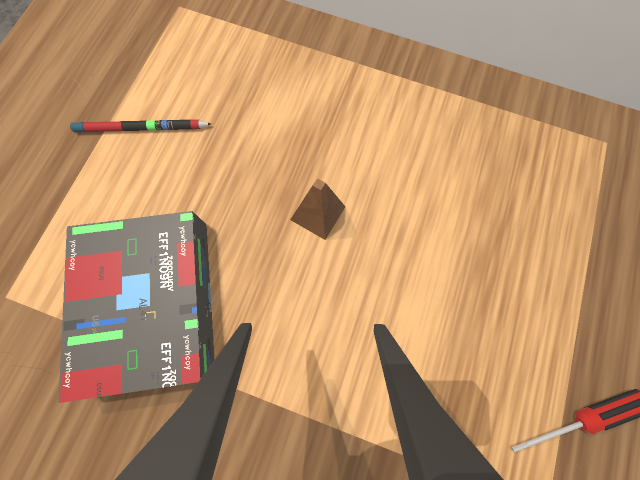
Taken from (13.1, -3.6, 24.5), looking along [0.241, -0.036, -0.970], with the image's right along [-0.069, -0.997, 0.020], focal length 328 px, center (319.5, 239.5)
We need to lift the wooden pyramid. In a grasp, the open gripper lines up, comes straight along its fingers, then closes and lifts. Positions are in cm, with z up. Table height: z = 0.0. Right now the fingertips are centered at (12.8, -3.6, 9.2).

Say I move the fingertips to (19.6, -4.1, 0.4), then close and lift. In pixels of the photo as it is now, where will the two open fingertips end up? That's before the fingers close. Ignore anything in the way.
(277, 233) and (349, 234)

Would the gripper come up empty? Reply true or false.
true

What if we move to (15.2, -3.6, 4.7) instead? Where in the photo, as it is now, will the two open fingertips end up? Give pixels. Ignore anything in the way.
(264, 285) and (356, 286)

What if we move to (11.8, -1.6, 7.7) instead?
(216, 352) and (330, 353)

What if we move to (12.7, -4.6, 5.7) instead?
(281, 326) and (380, 327)

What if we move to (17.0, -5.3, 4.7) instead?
(291, 253) and (380, 254)
